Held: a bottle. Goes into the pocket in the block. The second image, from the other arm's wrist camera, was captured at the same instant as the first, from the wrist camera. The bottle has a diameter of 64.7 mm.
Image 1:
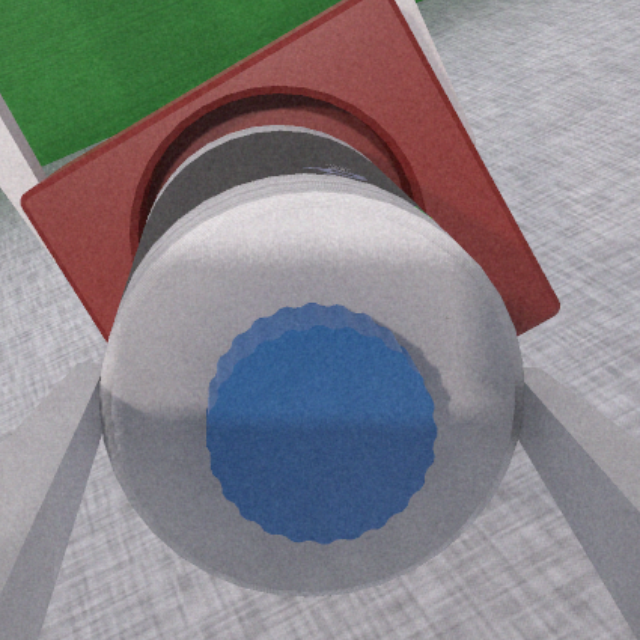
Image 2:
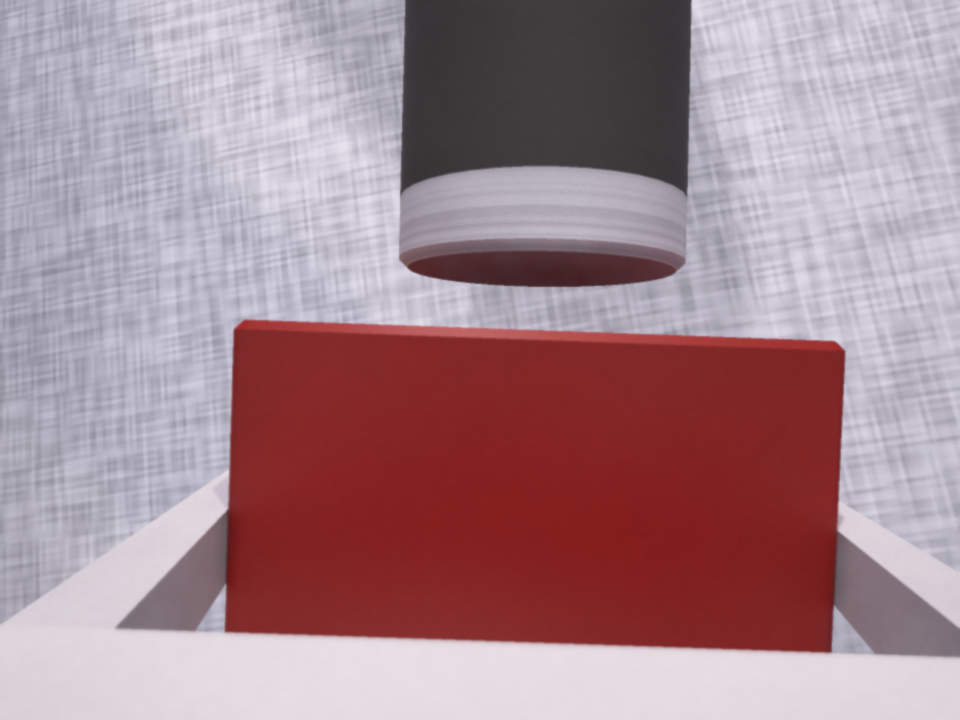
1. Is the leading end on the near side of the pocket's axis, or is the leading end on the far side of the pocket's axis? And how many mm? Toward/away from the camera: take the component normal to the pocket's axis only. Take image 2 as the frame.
2.3 mm to the far side
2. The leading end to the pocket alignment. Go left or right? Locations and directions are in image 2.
Left
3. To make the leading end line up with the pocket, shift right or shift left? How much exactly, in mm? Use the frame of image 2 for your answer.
2.1 mm left
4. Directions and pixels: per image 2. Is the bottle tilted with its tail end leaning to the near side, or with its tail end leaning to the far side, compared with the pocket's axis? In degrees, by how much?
2° to the far side
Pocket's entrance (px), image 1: [278, 236]
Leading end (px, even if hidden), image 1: [276, 258]
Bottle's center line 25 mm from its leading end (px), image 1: [282, 283]
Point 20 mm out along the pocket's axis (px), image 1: [281, 250]
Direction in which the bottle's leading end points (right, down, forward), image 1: [-0.04, -0.21, 0.98]
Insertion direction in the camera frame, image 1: [-0.01, -0.18, 0.98]
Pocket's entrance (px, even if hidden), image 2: [528, 333]
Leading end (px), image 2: [539, 272]
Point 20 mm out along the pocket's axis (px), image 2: [531, 245]
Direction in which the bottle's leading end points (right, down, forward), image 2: [-0.02, 1.00, -0.01]
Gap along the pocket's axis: 14.3 mm
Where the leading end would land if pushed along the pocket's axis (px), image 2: [537, 334]
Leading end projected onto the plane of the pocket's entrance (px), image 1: [274, 247]
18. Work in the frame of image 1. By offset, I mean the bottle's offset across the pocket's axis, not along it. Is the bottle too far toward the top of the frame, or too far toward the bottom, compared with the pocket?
Too far toward the bottom
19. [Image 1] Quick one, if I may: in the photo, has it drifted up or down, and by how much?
Down, 2.9 mm
